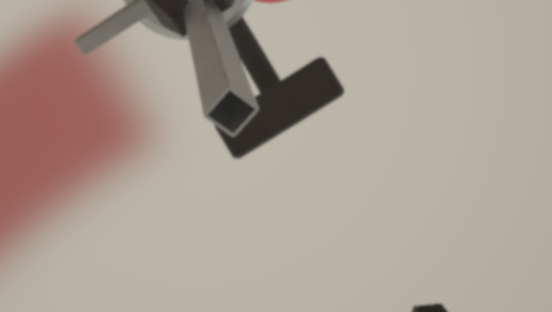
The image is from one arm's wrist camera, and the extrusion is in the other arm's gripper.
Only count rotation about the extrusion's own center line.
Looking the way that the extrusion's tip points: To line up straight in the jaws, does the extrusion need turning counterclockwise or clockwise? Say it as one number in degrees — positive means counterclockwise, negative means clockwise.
+18.6
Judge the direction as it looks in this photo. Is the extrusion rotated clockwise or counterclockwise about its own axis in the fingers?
Counterclockwise
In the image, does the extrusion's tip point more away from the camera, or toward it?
Toward
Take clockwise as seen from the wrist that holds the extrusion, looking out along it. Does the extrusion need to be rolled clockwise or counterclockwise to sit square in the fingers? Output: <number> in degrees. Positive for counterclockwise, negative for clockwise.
+18.6
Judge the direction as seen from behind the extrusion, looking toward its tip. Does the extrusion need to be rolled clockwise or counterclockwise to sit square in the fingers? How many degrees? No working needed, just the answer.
18.6° counterclockwise
